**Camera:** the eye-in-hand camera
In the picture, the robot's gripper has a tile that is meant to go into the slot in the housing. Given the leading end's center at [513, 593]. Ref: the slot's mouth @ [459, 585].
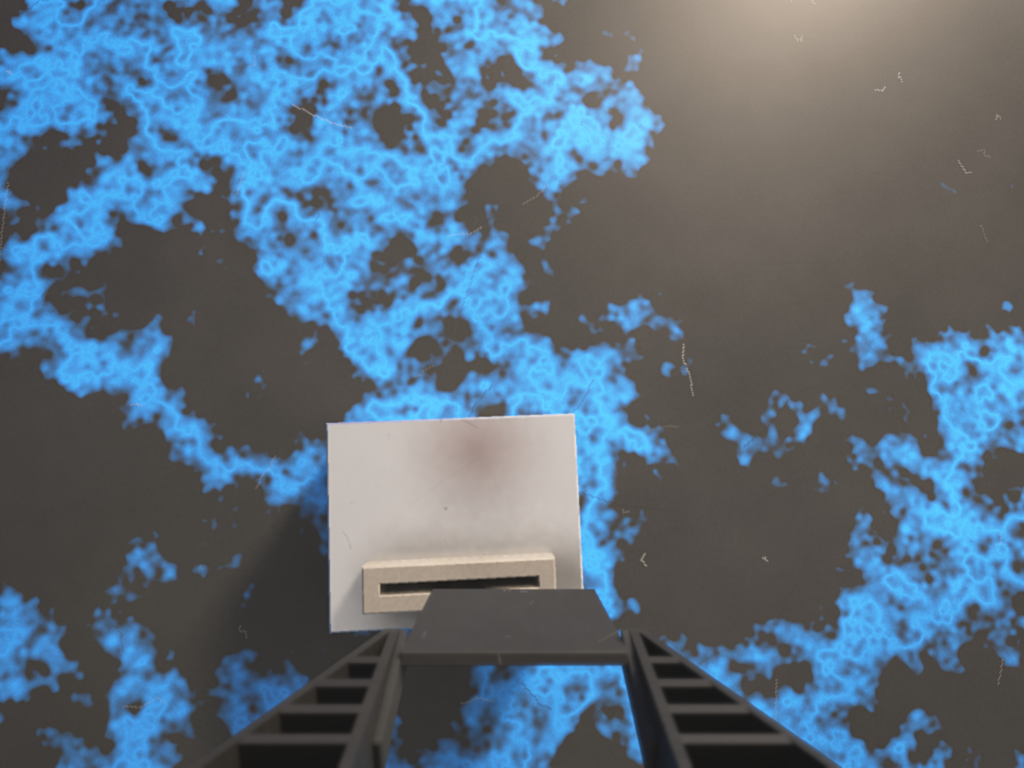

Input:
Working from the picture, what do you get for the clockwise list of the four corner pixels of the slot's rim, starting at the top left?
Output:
[379, 584], [538, 576], [538, 587], [379, 595]

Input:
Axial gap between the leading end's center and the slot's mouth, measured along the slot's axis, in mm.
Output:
Hard to tell from nearly end-on: about 0 to 15 mm. A side view would help.

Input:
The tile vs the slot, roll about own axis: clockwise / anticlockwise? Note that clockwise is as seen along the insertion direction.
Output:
clockwise

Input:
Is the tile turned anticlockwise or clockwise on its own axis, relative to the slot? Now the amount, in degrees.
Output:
clockwise, 2°

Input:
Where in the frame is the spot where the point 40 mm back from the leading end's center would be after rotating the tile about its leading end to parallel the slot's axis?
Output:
[524, 639]

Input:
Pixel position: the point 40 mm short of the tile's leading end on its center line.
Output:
[514, 644]

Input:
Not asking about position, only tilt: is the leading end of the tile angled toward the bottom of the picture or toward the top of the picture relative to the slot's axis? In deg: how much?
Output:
up, 1°

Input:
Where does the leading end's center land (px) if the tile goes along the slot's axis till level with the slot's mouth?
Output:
[512, 589]

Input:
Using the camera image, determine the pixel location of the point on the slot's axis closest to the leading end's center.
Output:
[459, 590]

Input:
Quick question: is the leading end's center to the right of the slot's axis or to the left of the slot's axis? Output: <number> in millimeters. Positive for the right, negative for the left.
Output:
12.7

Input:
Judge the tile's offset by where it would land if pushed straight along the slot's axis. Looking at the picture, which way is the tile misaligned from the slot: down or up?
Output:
Down

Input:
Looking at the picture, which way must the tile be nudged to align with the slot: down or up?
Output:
Up

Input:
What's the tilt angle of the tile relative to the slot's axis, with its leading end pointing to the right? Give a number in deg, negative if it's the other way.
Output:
3

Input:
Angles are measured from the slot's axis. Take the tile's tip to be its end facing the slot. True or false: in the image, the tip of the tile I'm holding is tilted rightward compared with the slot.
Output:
True
